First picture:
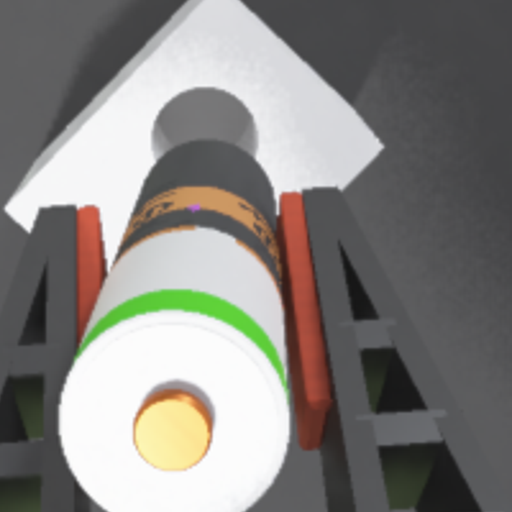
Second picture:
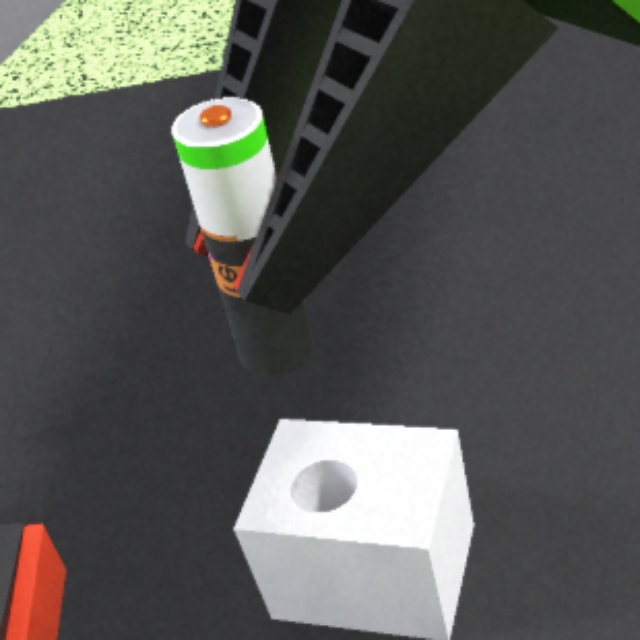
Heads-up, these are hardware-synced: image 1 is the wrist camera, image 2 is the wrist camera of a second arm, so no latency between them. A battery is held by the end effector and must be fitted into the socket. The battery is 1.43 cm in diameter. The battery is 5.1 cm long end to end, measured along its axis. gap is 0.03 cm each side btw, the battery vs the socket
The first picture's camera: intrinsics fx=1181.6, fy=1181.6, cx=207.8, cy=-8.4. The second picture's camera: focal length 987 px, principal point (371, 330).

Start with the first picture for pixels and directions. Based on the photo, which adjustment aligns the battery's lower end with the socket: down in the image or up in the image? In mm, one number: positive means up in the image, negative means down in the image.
-0.8

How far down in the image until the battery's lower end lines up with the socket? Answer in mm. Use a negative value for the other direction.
0.8

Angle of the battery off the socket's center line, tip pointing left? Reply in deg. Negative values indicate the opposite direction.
-3

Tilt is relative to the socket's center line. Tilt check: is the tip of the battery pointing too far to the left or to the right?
right

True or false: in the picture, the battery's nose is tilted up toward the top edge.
True

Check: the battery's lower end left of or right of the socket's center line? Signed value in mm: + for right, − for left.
-0.1
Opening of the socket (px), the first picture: (204, 140)
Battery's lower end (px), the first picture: (207, 206)
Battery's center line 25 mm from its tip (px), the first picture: (194, 287)
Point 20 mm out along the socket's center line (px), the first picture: (206, 171)
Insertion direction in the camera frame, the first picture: [-0.01, -0.06, 1.00]
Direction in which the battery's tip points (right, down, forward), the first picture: [0.04, -0.09, 0.99]
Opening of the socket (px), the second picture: (324, 485)
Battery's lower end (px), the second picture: (277, 350)
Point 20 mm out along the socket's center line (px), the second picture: (304, 422)
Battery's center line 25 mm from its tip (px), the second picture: (249, 246)
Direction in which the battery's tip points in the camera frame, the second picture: [0.12, 0.73, 0.67]
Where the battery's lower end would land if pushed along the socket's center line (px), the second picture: (320, 487)
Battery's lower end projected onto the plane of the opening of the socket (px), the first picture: (204, 134)

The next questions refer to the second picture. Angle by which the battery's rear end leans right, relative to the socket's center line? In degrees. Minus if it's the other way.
2

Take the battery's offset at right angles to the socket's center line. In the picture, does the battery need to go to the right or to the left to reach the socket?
It needs to go to the right.

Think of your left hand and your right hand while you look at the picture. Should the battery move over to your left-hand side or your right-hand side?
It should move over to the right-hand side.
